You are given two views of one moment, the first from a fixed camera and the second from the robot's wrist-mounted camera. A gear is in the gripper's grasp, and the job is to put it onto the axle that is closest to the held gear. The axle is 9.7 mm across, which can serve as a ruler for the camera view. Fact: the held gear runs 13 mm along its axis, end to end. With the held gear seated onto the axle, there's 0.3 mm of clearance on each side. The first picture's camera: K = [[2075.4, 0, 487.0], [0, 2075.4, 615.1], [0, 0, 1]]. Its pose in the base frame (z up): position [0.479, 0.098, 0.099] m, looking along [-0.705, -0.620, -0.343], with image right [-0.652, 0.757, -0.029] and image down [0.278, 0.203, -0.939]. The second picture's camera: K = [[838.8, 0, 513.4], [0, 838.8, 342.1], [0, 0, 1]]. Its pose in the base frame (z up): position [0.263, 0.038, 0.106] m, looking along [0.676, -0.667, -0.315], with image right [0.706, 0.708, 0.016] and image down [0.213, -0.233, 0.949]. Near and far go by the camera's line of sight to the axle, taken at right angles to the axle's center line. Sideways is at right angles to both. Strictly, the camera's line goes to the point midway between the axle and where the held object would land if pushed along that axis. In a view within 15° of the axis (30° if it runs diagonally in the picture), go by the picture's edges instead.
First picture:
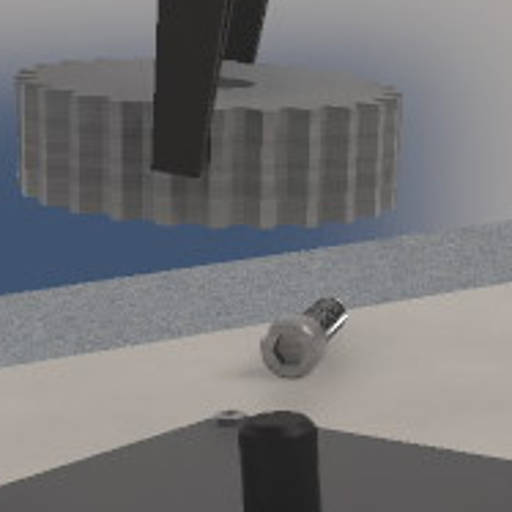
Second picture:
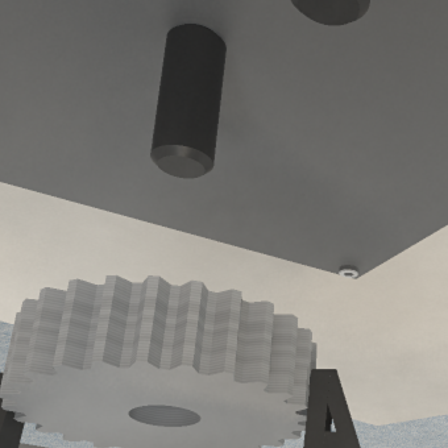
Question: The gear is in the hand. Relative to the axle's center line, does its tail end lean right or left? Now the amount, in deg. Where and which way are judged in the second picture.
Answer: 1° left
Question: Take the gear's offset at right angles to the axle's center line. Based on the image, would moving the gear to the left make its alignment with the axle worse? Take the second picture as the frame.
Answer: No
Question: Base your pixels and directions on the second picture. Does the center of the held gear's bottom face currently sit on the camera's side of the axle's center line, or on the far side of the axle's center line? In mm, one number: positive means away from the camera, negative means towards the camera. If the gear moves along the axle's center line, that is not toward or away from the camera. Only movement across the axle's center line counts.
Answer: 6
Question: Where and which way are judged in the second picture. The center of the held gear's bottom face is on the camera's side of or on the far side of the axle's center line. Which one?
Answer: far side
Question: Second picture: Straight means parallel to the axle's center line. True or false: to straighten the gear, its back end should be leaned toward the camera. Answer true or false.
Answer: false
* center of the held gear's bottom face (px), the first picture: (209, 191)
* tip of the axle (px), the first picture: (276, 418)
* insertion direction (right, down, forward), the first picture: [0.03, 0.94, 0.34]
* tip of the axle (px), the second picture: (181, 167)
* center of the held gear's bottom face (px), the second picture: (174, 340)
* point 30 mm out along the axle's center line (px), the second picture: (159, 343)
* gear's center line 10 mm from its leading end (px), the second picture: (167, 400)
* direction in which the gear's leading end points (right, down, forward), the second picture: [-0.04, -0.92, 0.40]
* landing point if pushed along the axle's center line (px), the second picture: (193, 186)
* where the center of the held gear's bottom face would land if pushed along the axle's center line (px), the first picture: (226, 420)
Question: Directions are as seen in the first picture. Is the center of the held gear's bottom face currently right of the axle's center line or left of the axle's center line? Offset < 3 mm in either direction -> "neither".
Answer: left
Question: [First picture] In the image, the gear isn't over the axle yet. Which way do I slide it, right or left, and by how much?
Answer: Right, 6 mm
